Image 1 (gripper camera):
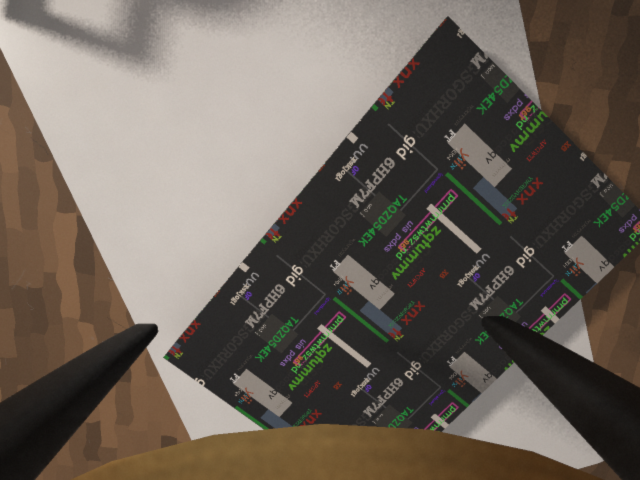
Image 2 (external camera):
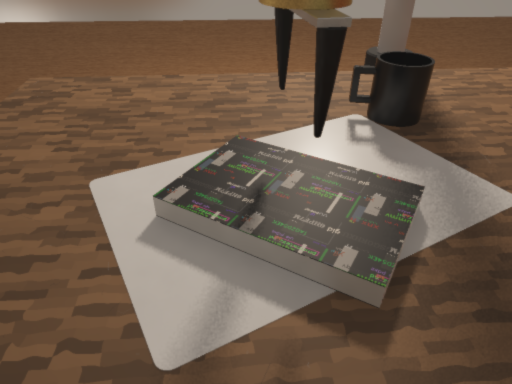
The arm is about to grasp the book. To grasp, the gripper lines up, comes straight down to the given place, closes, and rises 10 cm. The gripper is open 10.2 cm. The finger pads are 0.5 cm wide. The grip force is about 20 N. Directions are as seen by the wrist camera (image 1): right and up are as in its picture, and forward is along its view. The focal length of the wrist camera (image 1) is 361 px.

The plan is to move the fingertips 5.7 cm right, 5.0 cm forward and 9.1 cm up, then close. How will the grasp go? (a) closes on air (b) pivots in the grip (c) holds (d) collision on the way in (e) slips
e

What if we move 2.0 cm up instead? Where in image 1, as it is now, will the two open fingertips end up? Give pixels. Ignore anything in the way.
[158, 264] and [481, 258]
